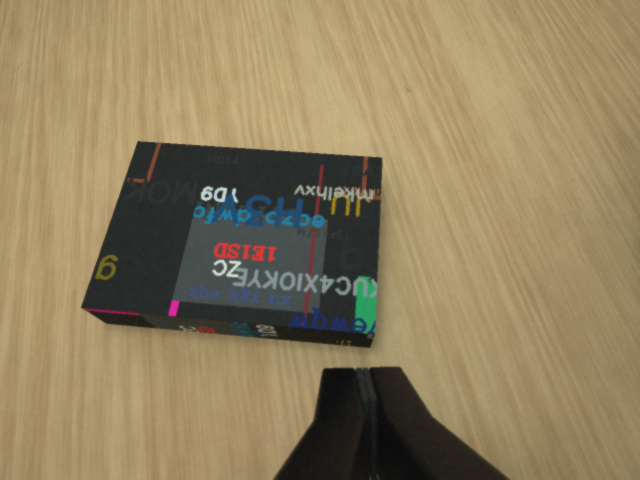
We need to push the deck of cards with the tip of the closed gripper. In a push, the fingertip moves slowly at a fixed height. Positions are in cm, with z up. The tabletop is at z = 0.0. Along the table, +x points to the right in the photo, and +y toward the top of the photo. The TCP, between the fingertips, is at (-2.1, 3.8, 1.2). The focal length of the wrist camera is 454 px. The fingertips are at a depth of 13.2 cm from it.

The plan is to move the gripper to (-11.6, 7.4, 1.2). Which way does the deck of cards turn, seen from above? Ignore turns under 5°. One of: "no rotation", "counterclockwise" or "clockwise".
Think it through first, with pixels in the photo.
The push goes from (362, 402) to (69, 286).
In the photo, it goes mostly left.
The center of mass is at (247, 238).
The push's line passes below the center of mass.
Pushing left, below the center of mass, turns it clockwise.
Answer: clockwise
